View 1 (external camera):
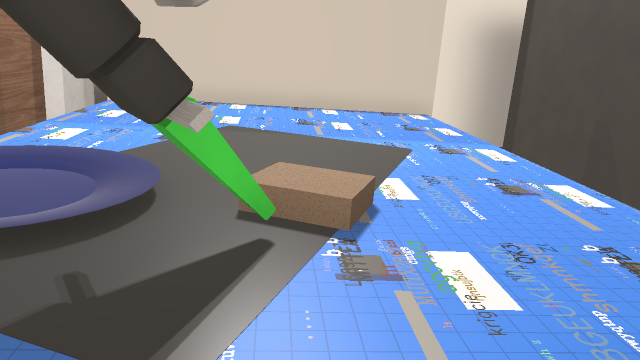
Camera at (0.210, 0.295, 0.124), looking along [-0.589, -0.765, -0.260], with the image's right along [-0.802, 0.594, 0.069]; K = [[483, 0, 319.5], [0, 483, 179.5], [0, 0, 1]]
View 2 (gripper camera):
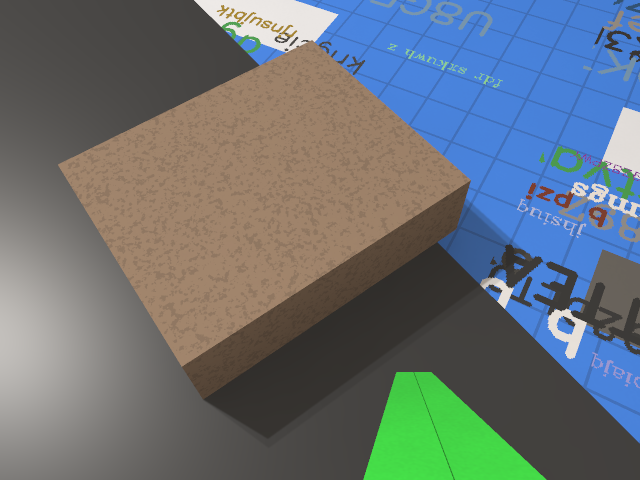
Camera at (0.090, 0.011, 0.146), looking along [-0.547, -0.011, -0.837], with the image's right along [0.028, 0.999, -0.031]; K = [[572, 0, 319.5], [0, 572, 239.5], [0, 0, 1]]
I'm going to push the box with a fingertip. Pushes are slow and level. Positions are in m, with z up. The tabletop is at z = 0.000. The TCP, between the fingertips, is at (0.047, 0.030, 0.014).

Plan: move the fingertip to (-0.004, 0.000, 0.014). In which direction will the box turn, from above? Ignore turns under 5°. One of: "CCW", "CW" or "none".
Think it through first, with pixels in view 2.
The push goes from (412, 390) to (284, 217).
In view 2, it goes mostly up.
The center of mass is at (264, 198). Projected to the push's height, it's at (263, 192).
The push's line passes through the center of mass.
Pushing up, through the center of mass, slides it with almost no turn.
Answer: none
